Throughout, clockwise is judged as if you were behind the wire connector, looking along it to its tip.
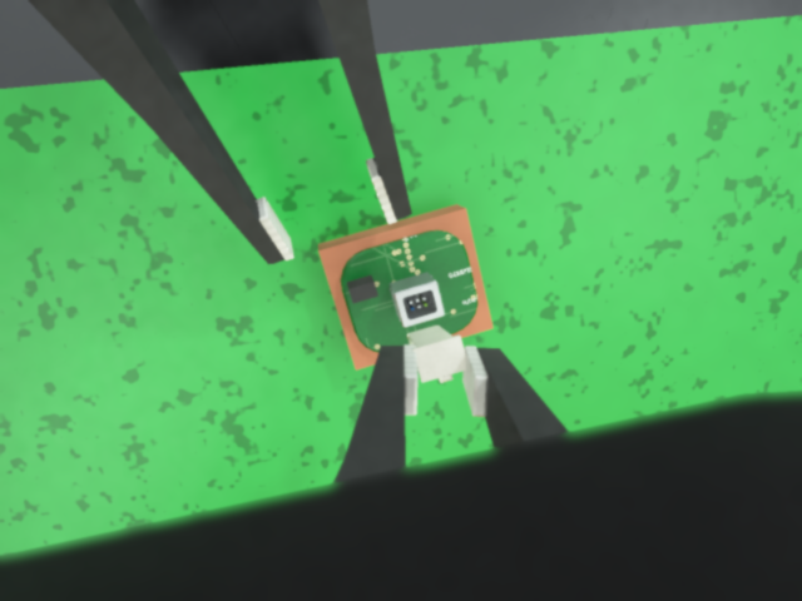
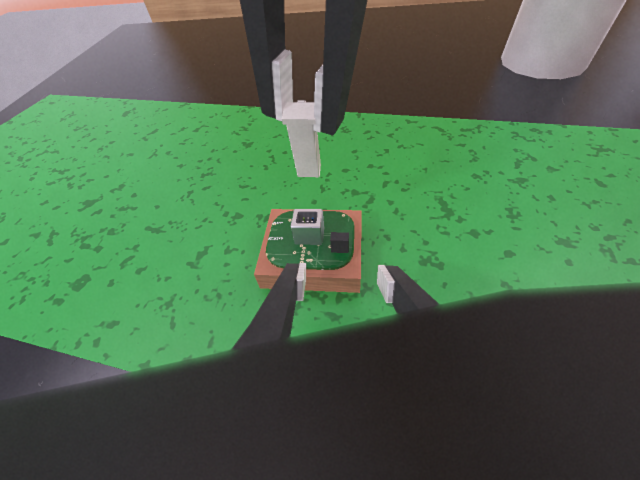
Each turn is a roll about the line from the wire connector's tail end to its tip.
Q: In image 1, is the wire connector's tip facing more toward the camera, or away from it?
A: Away
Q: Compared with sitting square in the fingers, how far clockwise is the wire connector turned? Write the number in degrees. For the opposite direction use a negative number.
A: -17
